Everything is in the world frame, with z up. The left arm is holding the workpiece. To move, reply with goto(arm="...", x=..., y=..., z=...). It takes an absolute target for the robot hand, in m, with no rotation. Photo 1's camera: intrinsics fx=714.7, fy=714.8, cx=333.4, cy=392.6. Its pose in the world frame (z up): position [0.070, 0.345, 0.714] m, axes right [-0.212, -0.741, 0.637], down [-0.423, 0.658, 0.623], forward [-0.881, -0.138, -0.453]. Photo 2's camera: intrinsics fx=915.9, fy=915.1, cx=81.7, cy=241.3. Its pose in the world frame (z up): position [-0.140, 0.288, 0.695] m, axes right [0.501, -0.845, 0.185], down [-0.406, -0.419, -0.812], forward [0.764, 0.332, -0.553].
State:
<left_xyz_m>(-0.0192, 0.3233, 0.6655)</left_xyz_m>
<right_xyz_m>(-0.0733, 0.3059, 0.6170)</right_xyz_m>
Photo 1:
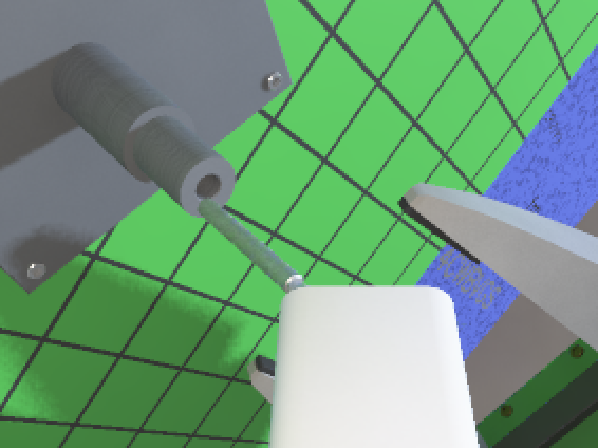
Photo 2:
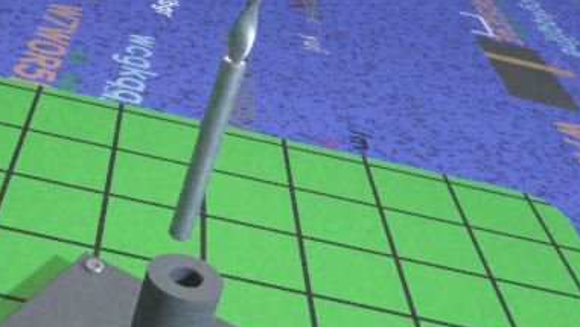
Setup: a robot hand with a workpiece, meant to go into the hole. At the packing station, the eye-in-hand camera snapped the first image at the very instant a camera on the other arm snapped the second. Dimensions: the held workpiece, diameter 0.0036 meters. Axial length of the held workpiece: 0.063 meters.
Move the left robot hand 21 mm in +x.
goto(arm="left", x=0.0018, y=0.3233, z=0.6655)
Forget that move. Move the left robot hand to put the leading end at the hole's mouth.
goto(arm="left", x=-0.0210, y=0.3199, z=0.6606)
